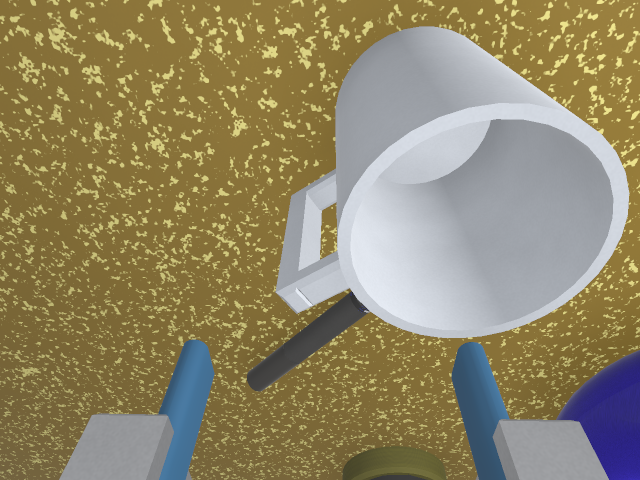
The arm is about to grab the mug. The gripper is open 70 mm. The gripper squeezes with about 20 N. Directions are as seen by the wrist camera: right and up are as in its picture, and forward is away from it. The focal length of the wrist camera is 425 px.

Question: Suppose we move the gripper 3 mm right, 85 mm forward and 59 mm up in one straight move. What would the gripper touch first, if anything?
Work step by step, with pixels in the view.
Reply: Path of the gripper's tip: (331, 360) to (332, 189)
Height above the table: 111 mm to 8 mm
After 12 mm, a finger hits the mug at (465, 336).
Answer: The mug
